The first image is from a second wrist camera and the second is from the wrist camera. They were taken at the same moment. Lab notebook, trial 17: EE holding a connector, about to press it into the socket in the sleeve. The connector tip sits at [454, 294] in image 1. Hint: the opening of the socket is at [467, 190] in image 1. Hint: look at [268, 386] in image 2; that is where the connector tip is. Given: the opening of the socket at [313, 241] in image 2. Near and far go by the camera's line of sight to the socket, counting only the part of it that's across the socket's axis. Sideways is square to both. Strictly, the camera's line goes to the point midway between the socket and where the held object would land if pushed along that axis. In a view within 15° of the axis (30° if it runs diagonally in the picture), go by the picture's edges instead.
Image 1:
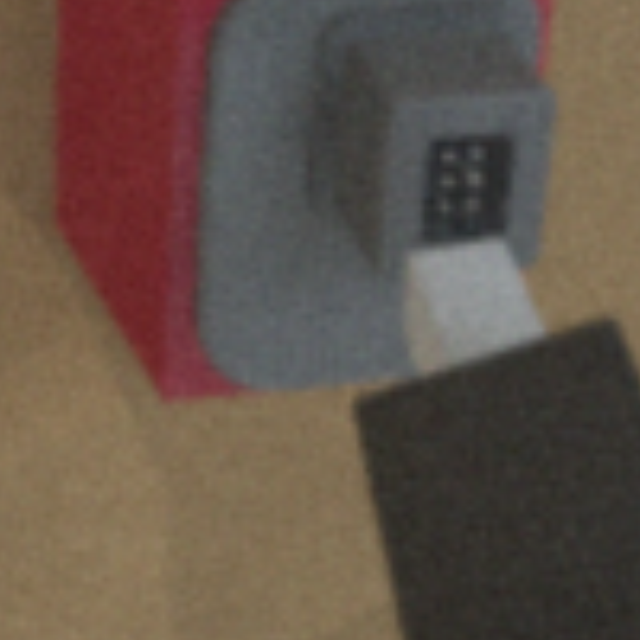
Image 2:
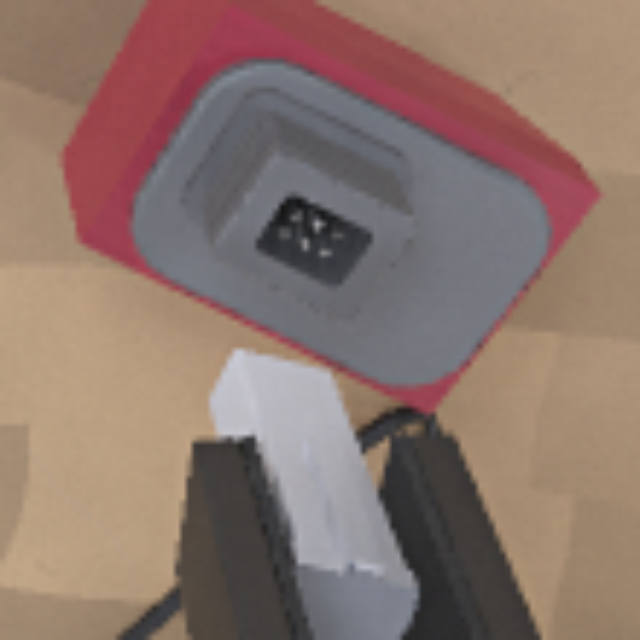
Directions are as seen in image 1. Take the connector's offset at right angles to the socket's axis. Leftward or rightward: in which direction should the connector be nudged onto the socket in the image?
Rightward
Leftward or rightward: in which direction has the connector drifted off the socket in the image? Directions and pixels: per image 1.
Leftward
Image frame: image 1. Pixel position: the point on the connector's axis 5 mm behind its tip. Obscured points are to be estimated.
[474, 343]
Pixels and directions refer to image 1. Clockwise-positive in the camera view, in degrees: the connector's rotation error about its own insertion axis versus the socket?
-9°
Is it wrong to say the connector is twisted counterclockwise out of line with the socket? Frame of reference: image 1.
No
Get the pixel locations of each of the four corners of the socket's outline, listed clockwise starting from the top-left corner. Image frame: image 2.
[289, 191], [376, 235], [337, 290], [251, 247]
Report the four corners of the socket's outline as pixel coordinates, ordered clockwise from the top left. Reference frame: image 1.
[429, 138], [517, 131], [505, 240], [418, 248]
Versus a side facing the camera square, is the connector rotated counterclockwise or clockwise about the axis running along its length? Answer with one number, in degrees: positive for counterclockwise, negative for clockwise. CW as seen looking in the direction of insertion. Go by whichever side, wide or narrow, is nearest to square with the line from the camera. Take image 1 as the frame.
-15
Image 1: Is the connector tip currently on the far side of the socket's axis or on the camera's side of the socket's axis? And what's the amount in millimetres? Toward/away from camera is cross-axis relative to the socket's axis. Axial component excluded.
camera's side, 7.5 mm
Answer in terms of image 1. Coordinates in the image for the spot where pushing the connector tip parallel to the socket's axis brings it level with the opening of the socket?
[372, 167]
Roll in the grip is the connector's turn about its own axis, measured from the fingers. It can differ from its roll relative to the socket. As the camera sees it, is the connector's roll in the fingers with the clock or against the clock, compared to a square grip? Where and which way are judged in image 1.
with the clock
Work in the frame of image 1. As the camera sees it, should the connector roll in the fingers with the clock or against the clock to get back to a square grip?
against the clock
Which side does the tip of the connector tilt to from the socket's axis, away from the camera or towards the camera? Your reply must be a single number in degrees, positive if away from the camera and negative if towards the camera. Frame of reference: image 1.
-5
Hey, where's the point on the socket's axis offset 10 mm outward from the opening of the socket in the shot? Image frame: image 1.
[515, 257]
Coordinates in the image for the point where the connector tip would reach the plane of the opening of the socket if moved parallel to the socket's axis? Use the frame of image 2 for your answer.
[246, 289]
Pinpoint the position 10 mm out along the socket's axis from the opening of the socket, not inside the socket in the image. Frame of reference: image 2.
[329, 289]
